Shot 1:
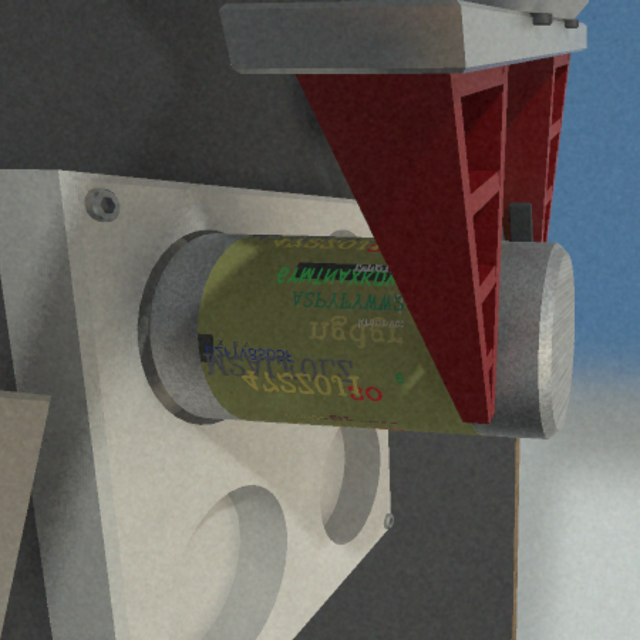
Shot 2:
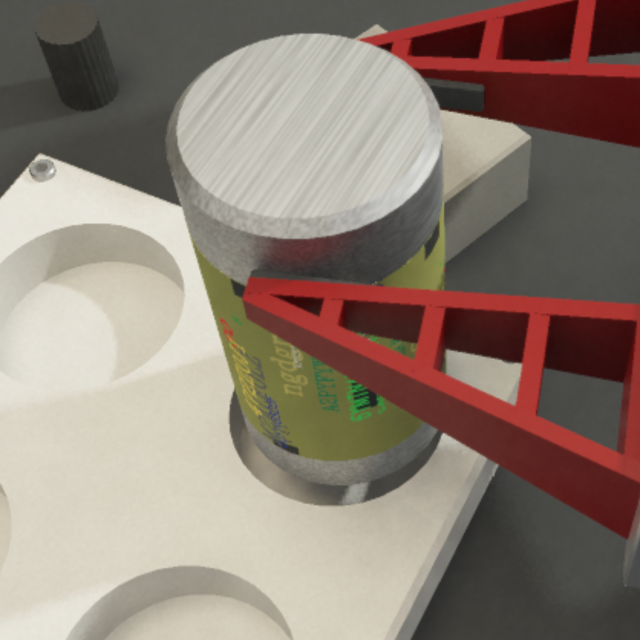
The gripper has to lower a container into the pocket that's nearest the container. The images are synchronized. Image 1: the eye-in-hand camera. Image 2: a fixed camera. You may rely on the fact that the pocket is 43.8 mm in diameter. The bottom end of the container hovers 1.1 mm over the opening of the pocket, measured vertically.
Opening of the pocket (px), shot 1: (215, 327)
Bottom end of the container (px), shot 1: (213, 325)
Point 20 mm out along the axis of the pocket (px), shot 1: (299, 331)
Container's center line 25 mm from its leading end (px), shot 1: (320, 330)
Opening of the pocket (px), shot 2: (338, 408)
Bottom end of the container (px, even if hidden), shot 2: (345, 399)
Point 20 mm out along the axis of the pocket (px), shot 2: (329, 353)
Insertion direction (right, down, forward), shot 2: [-0.01, 0.53, 0.85]
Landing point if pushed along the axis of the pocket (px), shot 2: (346, 402)
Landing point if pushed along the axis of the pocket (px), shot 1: (209, 325)

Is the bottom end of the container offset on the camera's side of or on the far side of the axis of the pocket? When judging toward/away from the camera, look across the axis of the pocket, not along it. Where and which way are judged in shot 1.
Camera's side

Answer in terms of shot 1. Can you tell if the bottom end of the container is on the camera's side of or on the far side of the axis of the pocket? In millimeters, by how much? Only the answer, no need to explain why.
Camera's side, 2.1 mm

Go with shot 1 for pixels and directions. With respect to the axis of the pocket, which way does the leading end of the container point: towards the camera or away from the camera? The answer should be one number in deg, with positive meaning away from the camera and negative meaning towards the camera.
0

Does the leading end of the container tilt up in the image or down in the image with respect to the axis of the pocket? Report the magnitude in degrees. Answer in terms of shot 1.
0 degrees

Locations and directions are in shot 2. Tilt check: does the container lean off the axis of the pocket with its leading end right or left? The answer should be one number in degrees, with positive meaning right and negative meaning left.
0
